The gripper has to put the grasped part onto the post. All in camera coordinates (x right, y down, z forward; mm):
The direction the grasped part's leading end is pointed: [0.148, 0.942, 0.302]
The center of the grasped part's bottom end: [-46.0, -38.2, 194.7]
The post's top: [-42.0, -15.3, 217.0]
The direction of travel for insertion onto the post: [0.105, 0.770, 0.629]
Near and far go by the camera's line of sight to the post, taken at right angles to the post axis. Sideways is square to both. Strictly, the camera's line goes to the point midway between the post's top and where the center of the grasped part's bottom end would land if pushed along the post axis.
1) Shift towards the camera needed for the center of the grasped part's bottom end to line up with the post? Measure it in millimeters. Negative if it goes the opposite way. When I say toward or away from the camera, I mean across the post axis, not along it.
-2

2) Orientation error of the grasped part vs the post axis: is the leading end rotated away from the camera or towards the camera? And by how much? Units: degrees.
towards, 21.2°

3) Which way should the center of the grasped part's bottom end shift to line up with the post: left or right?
right

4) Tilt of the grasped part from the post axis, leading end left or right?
left
